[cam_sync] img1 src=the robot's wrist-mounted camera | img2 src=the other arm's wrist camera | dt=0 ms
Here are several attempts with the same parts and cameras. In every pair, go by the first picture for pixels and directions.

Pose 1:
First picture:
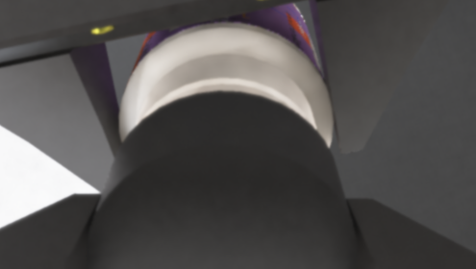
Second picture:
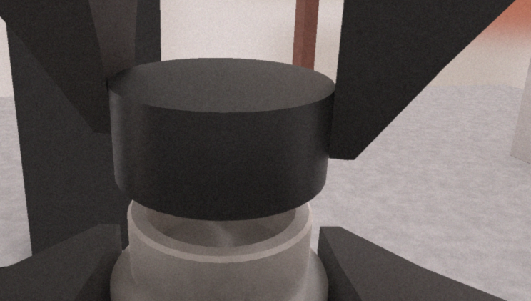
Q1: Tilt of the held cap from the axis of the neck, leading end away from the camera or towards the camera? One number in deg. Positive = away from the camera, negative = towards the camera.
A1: 0
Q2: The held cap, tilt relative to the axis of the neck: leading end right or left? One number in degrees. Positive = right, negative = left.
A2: 0
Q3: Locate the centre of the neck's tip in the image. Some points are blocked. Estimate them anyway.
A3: (225, 169)
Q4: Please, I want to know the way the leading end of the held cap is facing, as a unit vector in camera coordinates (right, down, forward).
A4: [-0.02, -0.35, 0.94]
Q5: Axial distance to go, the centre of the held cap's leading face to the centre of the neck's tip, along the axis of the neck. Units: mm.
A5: 9.5 mm

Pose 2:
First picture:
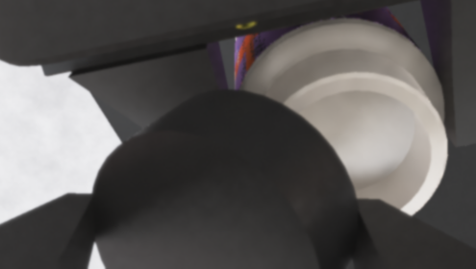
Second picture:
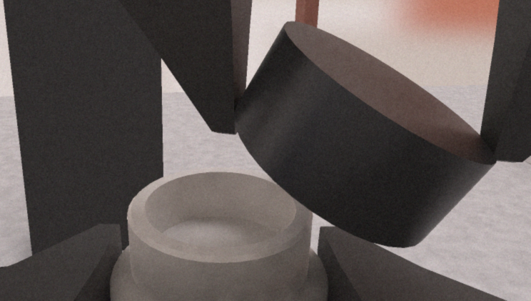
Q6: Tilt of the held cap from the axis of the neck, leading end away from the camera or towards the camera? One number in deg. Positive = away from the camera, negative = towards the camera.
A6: 8
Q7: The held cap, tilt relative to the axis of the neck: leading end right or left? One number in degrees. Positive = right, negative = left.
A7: 27
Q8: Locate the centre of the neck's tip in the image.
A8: (353, 161)
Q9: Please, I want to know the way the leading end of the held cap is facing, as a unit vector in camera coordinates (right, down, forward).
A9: [0.45, -0.28, 0.85]
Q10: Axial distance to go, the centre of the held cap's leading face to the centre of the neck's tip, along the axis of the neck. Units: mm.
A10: 13.0 mm
